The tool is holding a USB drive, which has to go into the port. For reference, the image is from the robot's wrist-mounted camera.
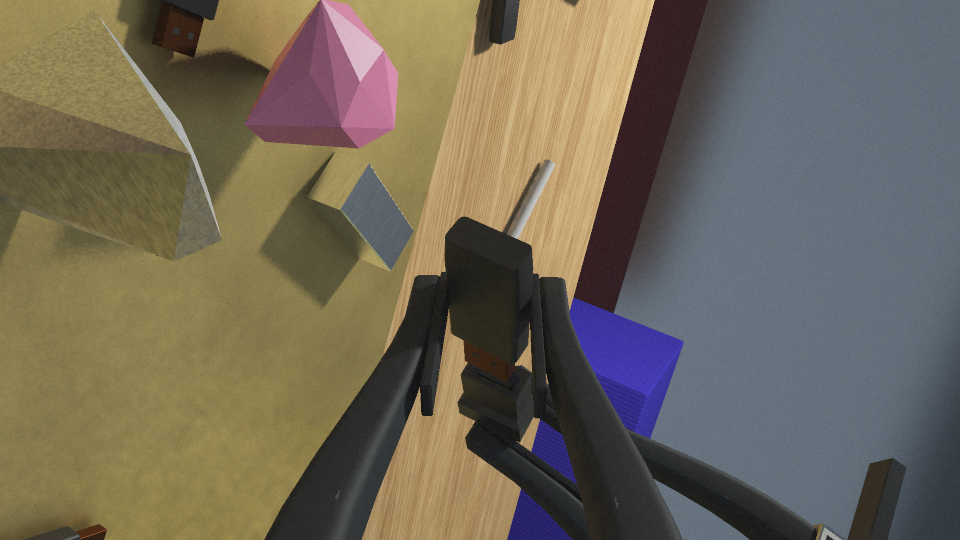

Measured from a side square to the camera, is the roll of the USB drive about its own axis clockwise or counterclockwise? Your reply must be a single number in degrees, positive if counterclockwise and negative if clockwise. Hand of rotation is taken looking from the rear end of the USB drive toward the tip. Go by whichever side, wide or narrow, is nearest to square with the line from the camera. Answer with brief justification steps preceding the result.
Across its tip, its midline runs from x=468, y=354 to x=510, y=375
Square to the camera, that would run from x=465, y=365 to x=514, y=364
So it's rolled about 31° clockwise
So: -31
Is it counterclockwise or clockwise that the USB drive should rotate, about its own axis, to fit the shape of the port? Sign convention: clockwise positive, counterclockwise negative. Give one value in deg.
-3
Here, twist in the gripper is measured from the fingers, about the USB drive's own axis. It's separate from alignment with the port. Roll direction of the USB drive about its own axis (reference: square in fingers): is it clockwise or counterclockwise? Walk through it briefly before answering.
Across its tip, its midline runs from x=468, y=354 to x=510, y=375
Square in the fingers, that would run from x=465, y=364 to x=514, y=365
So it's rolled about 29° clockwise
So: clockwise
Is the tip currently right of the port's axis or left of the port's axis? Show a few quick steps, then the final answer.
Tip at x=489, y=364, port at x=495, y=373
Gap along the axis ≈ 7.5 mm
Pushed straight in, it lands at x=491, y=379
Its miss has a component of 5.3 px left
Scale that way ≈ 3.92 px/mm
Offset = 5.3 / 3.92 = 1.4 mm
So: left
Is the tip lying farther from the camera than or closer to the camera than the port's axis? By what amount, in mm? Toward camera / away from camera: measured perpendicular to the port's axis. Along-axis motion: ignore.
closer, 1.4 mm
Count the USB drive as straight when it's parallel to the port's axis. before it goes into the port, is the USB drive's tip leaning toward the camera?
yes
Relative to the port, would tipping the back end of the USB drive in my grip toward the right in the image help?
No
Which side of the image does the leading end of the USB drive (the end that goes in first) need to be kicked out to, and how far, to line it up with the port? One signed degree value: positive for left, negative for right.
-2°
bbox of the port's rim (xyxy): [470, 356, 521, 391]
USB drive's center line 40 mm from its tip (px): x=488, y=262
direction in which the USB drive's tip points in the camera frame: [0.02, 0.62, 0.78]
